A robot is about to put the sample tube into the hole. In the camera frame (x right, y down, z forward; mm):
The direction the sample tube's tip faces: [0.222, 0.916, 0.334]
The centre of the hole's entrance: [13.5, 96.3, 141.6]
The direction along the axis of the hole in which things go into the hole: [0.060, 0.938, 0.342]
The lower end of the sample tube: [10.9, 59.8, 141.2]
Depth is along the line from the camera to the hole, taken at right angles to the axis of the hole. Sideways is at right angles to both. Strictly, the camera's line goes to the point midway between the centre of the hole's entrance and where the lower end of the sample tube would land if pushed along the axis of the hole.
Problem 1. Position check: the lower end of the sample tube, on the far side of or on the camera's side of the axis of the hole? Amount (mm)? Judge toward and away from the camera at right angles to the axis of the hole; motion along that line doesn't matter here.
Far side, 12 mm
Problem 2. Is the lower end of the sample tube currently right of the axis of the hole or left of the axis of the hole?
Left
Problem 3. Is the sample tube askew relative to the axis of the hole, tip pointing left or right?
Right
